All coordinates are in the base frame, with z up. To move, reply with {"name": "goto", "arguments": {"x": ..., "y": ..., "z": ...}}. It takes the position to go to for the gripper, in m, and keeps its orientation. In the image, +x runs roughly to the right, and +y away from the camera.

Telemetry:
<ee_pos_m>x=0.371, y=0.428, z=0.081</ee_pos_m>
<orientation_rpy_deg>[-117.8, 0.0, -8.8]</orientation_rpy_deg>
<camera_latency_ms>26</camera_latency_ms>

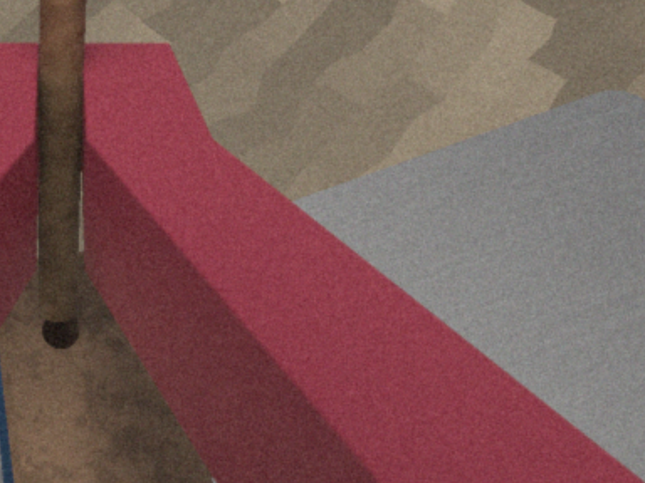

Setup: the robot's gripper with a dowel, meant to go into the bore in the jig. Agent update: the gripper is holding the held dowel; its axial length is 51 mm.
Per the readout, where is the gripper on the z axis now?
0.081 m
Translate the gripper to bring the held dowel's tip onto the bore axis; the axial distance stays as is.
{"name": "goto", "arguments": {"x": 0.371, "y": 0.427, "z": 0.081}}
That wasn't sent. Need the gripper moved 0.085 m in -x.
{"name": "goto", "arguments": {"x": 0.286, "y": 0.428, "z": 0.081}}
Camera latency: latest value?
26 ms
